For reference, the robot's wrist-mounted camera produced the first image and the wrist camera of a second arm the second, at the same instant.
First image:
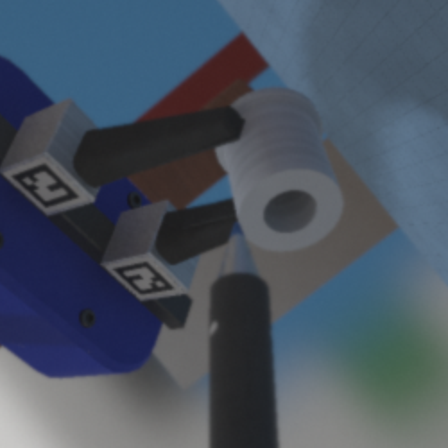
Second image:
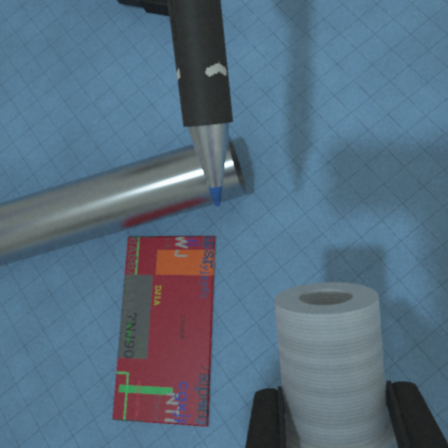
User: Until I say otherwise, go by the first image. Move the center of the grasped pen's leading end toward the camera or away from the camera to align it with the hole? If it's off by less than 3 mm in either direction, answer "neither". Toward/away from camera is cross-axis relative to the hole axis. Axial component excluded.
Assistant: Away
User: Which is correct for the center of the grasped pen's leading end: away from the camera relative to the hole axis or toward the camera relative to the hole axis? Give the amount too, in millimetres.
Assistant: Toward, 16.1 mm
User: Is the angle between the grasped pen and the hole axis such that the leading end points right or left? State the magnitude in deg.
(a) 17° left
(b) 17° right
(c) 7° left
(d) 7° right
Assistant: d
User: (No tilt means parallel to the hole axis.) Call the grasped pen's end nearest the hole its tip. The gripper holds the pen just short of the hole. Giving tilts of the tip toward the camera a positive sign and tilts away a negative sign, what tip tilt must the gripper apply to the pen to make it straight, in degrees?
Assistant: -3°
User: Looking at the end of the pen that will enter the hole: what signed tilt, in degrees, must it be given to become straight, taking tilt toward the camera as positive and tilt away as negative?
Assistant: -3°
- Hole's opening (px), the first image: (290, 212)
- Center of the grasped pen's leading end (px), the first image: (237, 224)
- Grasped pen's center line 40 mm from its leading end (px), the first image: (243, 439)
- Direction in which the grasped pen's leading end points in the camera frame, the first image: [0.10, -0.75, 0.65]
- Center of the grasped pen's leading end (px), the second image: (217, 205)
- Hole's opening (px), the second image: (325, 296)
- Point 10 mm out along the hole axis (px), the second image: (321, 244)
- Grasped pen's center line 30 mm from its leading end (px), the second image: (197, 32)
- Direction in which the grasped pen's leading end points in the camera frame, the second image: [0.10, 0.97, 0.21]
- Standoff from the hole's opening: 19.1 mm
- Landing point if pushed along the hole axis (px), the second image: (227, 307)
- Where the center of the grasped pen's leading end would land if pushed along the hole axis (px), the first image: (223, 157)
